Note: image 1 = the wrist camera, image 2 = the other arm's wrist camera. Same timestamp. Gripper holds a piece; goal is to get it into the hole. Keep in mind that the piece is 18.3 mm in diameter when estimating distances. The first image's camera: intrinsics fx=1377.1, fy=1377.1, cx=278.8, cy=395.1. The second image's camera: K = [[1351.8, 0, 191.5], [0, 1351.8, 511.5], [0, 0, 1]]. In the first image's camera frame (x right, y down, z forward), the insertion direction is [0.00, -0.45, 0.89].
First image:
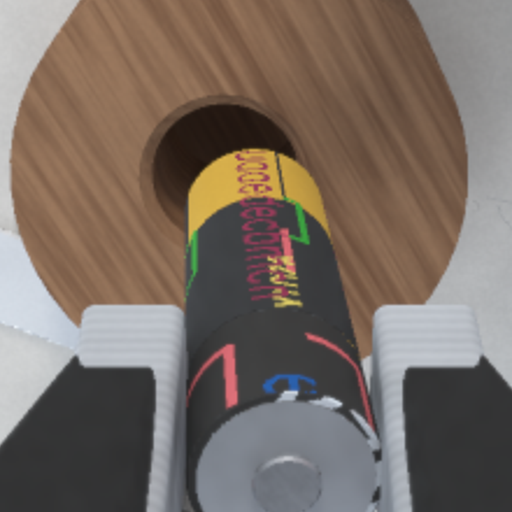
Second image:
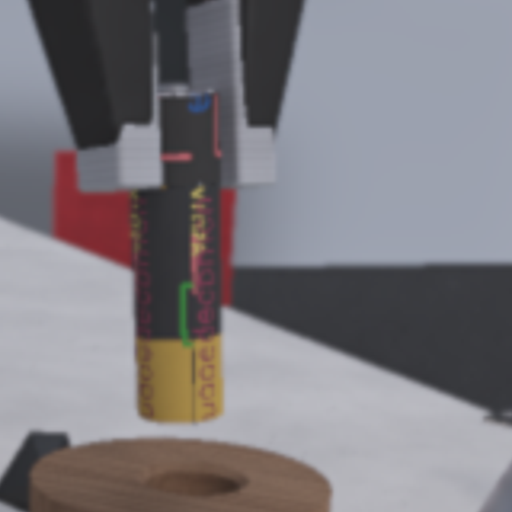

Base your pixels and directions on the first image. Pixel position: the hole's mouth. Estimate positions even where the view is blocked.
(225, 180)
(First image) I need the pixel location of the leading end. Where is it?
(254, 214)
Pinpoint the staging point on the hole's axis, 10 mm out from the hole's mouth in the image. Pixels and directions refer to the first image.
(222, 202)
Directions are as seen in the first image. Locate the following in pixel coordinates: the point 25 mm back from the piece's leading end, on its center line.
(263, 294)
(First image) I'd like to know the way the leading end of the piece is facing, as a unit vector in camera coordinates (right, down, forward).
[-0.06, -0.49, 0.87]
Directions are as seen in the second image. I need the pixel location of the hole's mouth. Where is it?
(192, 478)
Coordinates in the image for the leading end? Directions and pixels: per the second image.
(180, 414)
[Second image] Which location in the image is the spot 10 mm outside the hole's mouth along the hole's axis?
(195, 433)
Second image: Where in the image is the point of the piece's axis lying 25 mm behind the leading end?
(177, 296)
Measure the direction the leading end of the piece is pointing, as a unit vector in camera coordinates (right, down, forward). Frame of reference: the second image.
[0.02, 0.95, 0.32]
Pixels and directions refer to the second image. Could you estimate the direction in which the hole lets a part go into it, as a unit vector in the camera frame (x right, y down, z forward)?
[-0.05, 0.95, 0.32]
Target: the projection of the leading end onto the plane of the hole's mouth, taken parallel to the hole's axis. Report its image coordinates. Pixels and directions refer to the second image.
(176, 480)
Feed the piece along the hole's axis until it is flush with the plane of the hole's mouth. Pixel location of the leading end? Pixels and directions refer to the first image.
(255, 180)
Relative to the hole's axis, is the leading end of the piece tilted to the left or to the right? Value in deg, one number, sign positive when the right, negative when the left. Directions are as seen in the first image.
-4
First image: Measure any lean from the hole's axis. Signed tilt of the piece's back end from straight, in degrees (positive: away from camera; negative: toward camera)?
+2°
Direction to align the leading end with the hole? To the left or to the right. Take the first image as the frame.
left
